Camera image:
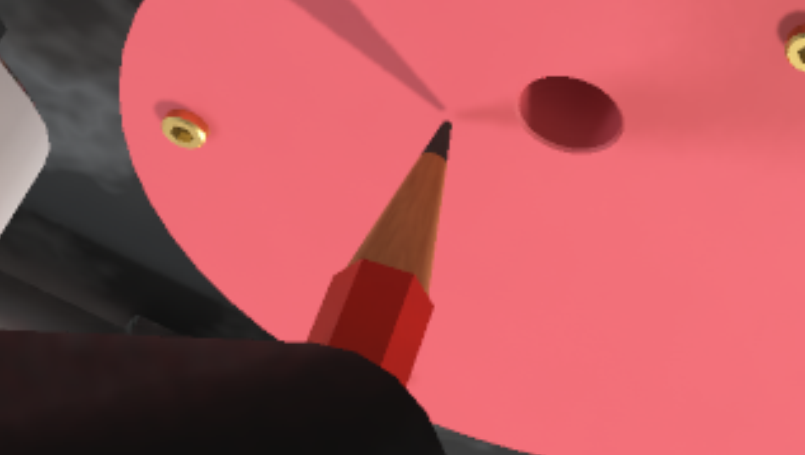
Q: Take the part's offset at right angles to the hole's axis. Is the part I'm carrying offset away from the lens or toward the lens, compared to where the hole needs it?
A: It's offset away from the lens.
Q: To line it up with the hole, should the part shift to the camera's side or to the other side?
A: the camera's side
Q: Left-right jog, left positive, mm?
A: -11.2 mm
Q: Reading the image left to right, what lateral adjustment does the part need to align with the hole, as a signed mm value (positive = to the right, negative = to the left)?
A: +11.2 mm
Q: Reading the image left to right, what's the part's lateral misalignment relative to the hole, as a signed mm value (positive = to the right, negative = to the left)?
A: -11.2 mm
